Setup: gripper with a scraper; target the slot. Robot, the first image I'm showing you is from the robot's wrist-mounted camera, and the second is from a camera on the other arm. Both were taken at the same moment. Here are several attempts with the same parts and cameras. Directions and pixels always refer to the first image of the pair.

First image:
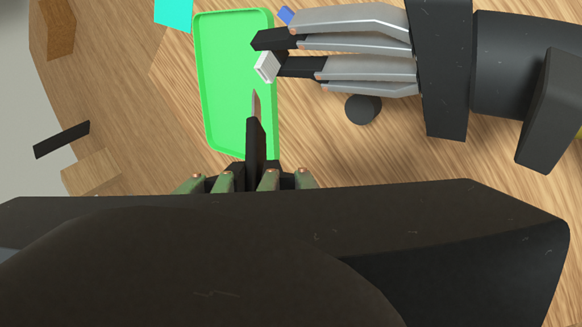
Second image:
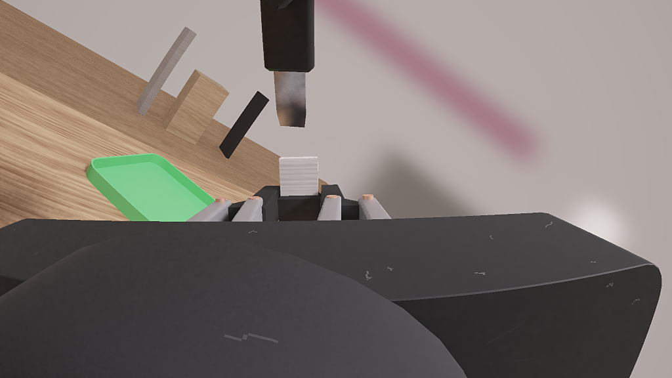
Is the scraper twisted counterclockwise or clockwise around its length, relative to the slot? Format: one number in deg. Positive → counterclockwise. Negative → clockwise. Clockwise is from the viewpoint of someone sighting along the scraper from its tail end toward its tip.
-10

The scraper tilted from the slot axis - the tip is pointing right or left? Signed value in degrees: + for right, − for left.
-18

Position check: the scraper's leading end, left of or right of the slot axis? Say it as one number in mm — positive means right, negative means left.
1.9
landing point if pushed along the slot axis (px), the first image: [264, 77]
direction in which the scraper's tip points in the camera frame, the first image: [-0.06, -0.85, 0.53]

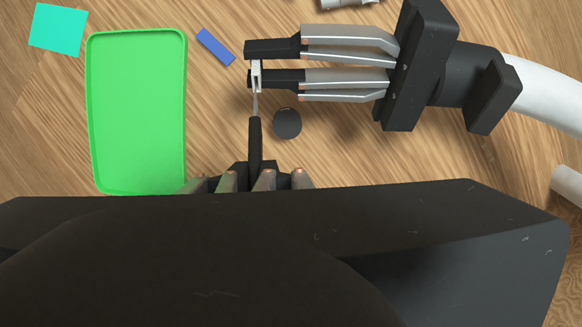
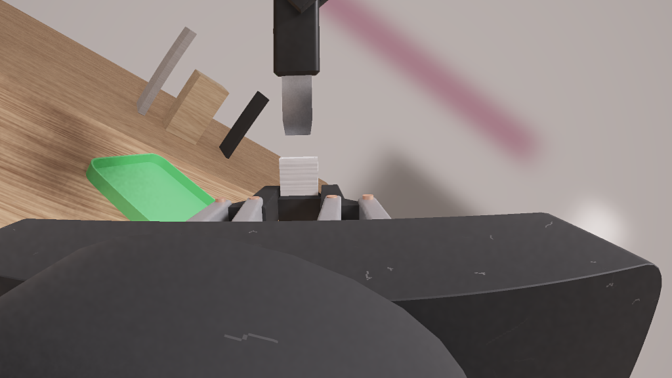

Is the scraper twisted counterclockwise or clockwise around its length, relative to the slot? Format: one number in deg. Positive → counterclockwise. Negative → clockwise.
0

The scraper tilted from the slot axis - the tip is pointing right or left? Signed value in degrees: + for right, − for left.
0

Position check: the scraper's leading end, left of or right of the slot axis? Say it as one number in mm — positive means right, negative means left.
0.0
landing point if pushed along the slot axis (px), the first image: [256, 83]
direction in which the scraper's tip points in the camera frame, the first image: [-0.06, -0.85, 0.53]

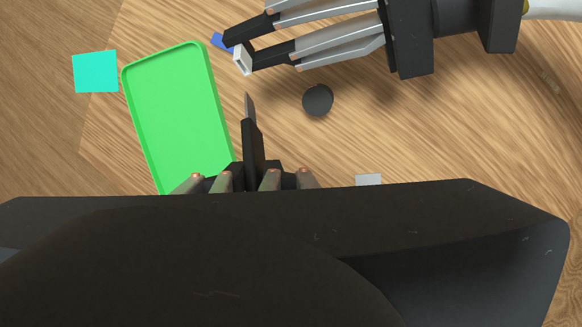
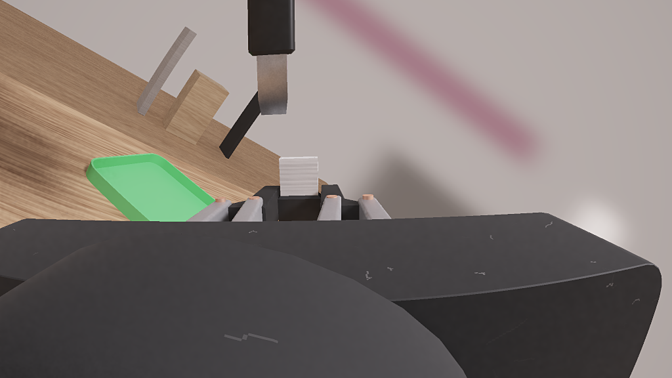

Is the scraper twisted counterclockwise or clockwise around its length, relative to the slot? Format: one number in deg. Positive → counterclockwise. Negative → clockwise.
-2

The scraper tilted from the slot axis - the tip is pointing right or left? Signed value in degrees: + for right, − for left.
-4

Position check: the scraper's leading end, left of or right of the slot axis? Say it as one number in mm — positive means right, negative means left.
6.4
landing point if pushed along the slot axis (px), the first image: [249, 77]
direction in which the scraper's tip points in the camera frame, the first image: [-0.14, -0.83, 0.55]
